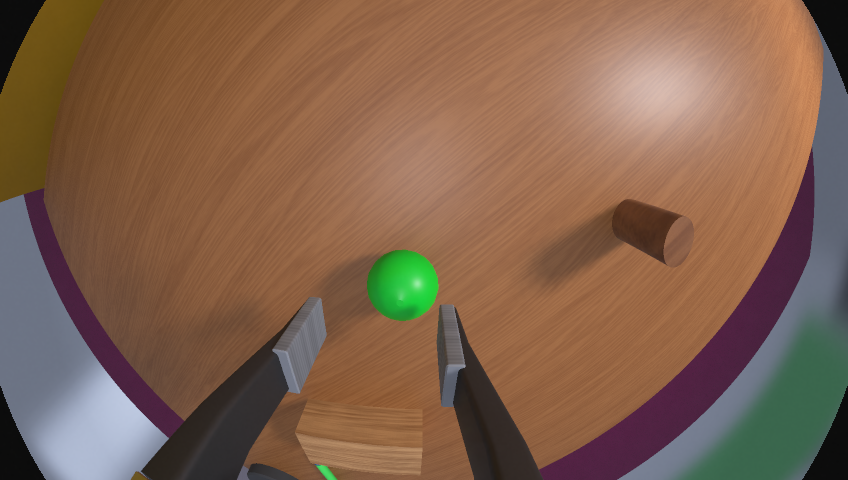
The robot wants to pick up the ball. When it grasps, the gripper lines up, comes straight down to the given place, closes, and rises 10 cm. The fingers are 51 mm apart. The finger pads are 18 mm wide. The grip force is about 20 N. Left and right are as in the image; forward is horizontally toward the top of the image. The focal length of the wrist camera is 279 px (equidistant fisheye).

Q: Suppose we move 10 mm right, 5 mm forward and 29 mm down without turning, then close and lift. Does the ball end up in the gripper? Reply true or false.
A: true
